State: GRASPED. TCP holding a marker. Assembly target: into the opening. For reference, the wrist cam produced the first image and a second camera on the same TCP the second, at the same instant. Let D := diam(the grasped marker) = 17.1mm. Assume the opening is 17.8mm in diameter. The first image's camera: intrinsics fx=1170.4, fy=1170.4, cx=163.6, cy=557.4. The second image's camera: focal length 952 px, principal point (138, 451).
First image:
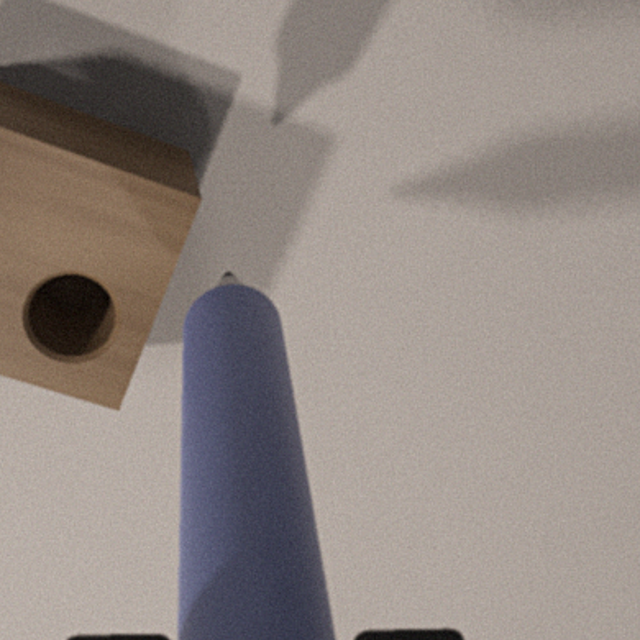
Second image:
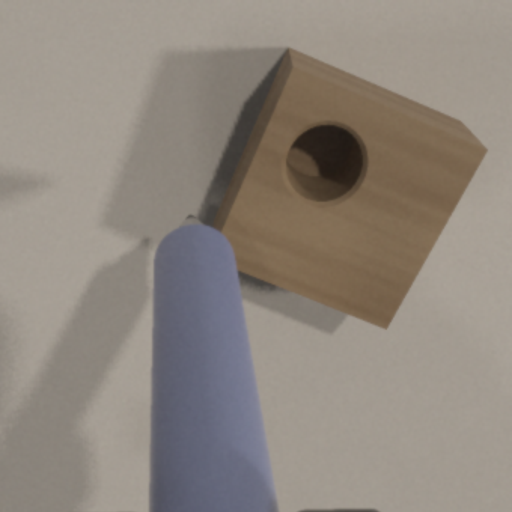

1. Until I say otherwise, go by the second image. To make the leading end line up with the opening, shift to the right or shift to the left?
Right
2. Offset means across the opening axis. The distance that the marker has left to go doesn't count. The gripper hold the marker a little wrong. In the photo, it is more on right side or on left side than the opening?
Left side
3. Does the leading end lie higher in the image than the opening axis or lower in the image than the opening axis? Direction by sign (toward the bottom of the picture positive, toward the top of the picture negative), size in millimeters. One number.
11
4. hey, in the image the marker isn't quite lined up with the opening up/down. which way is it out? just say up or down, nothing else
down
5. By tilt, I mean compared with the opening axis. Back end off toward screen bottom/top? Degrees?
Toward screen bottom, 2°
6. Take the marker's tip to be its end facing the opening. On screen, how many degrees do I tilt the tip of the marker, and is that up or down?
2°, down
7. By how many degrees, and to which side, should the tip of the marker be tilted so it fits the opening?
5° to the right
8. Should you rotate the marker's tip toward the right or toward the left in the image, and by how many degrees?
Toward the right, 5°
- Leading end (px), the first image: (228, 275)
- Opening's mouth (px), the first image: (72, 318)
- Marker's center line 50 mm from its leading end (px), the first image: (236, 384)
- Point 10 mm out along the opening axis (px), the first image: (71, 339)
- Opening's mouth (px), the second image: (324, 165)
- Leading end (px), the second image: (190, 218)
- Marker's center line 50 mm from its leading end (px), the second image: (197, 305)
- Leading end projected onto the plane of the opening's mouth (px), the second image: (192, 208)
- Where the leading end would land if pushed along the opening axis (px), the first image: (224, 261)
